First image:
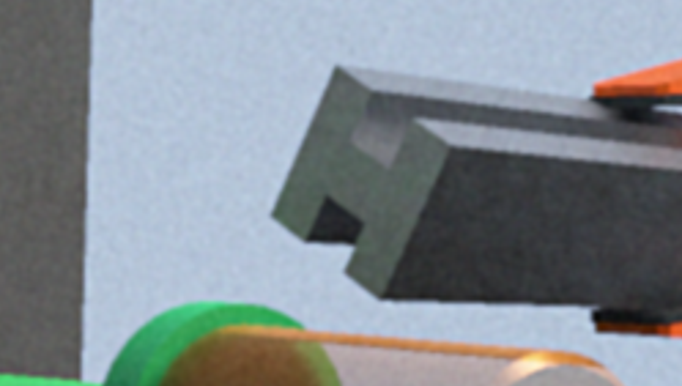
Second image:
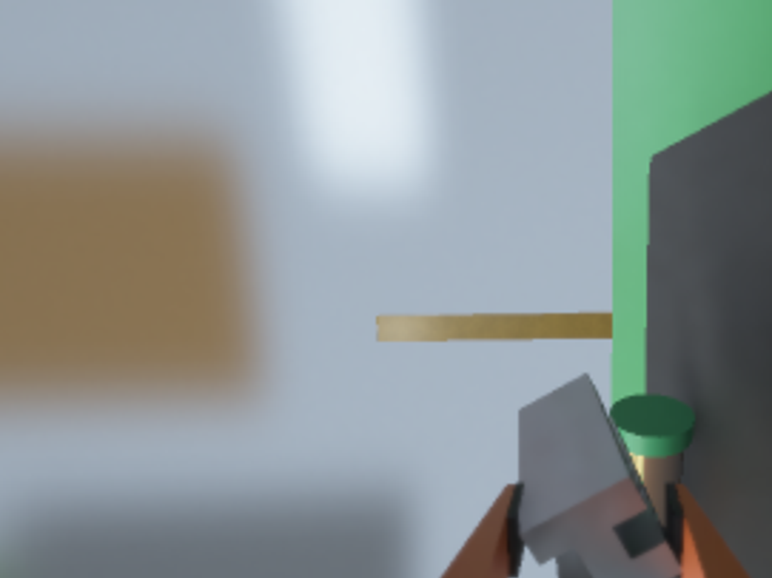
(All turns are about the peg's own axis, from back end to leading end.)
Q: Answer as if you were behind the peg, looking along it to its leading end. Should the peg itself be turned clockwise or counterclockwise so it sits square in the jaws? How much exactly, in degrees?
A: clockwise, 28°
